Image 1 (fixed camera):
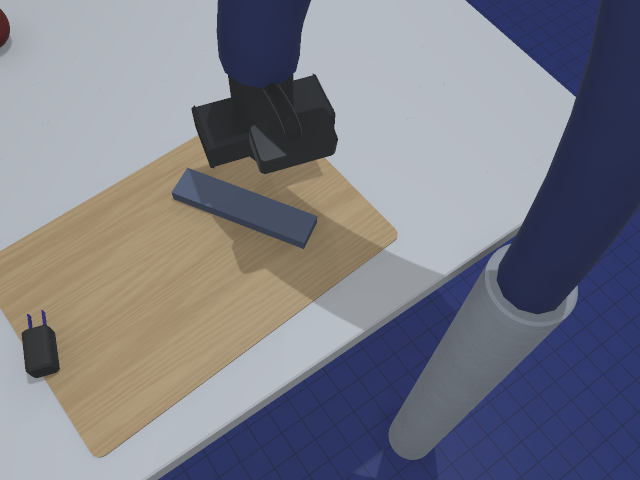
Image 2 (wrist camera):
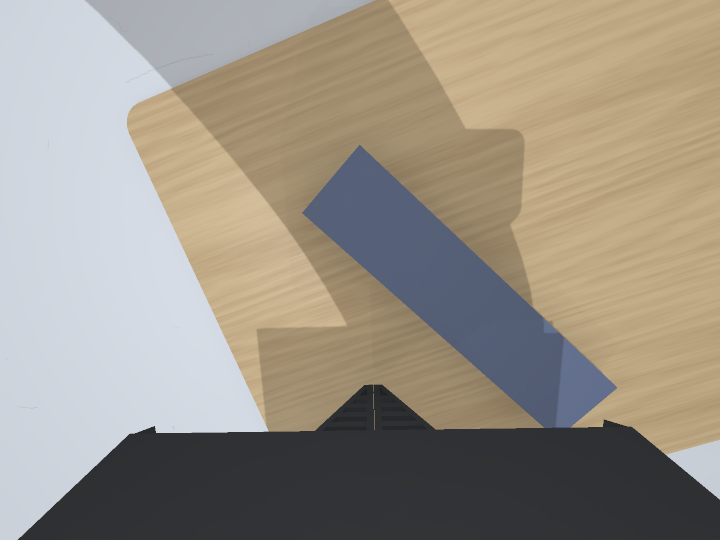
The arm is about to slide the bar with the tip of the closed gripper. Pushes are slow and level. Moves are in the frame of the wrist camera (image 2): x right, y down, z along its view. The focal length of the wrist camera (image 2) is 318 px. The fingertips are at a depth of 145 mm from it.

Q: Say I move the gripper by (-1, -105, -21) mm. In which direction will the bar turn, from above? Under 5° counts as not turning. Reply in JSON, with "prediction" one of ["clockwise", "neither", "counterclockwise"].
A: {"prediction": "clockwise"}
